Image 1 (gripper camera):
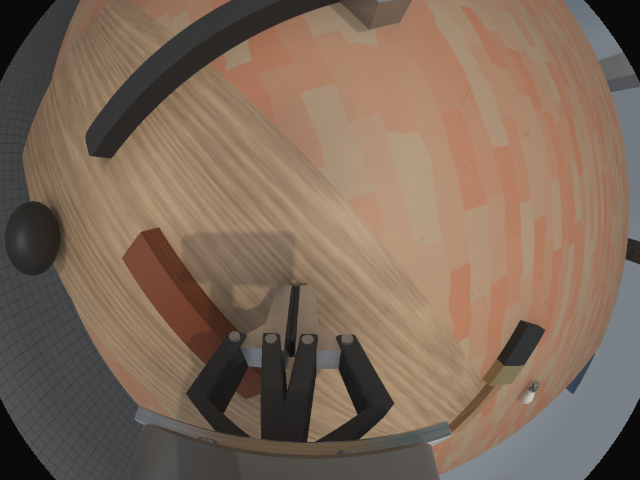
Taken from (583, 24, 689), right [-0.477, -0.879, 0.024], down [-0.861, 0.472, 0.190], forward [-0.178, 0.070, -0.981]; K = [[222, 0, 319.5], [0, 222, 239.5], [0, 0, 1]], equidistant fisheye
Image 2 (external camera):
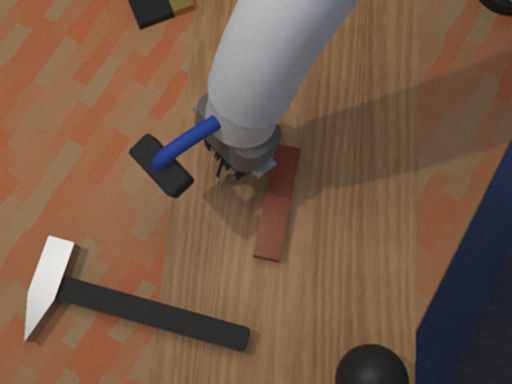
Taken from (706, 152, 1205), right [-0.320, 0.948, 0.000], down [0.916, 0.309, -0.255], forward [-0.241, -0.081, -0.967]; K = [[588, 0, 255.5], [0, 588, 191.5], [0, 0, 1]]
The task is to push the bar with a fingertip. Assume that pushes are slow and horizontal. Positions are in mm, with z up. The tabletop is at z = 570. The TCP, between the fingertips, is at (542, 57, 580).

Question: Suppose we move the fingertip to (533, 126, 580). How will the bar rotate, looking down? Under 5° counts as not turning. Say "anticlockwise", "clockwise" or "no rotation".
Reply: clockwise

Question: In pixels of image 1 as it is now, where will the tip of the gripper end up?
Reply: (215, 348)

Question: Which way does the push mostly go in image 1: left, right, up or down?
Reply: left
